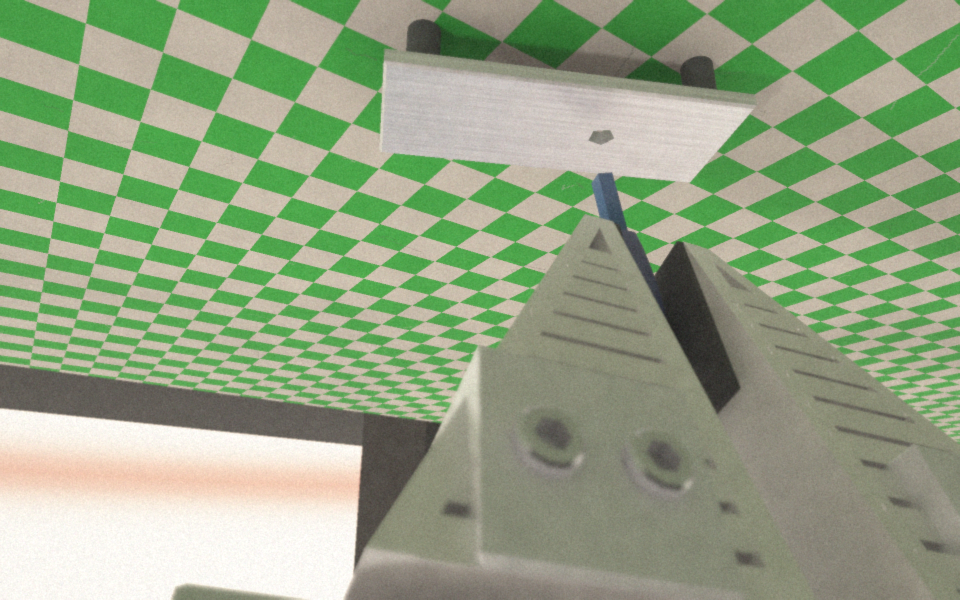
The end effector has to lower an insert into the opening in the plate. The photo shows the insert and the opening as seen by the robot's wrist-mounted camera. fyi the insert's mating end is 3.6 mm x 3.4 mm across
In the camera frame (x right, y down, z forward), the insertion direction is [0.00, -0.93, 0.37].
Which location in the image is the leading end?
(603, 179)
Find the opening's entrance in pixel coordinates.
(601, 137)
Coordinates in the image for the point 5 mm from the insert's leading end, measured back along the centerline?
(609, 204)
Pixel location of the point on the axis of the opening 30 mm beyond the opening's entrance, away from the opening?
(614, 316)
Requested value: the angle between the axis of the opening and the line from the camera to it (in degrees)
55
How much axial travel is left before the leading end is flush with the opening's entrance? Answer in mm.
8 mm
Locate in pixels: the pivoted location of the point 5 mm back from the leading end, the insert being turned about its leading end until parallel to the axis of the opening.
(605, 207)
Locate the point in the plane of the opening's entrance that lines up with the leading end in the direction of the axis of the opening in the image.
(600, 137)
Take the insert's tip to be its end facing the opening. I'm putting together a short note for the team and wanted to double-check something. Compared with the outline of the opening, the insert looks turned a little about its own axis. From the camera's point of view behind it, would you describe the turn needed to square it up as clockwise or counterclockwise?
Counterclockwise
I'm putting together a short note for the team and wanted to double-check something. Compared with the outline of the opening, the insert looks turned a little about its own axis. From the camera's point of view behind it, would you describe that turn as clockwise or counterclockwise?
Clockwise
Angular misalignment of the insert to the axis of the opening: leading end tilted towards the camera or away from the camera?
away
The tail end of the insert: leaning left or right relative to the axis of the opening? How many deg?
8 degrees right
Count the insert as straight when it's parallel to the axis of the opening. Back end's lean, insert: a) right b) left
a
